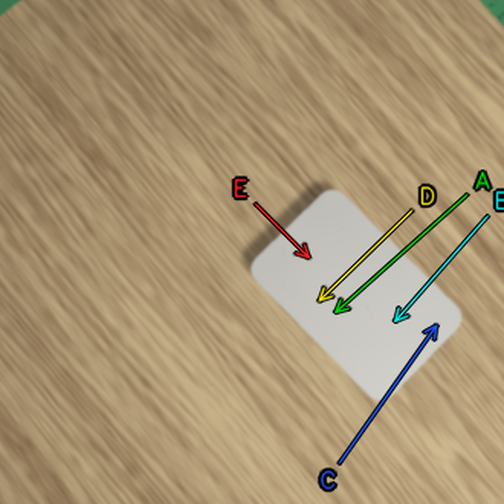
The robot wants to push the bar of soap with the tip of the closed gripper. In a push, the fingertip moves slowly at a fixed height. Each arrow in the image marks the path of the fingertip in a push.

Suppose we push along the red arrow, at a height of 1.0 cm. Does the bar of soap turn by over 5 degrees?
No.
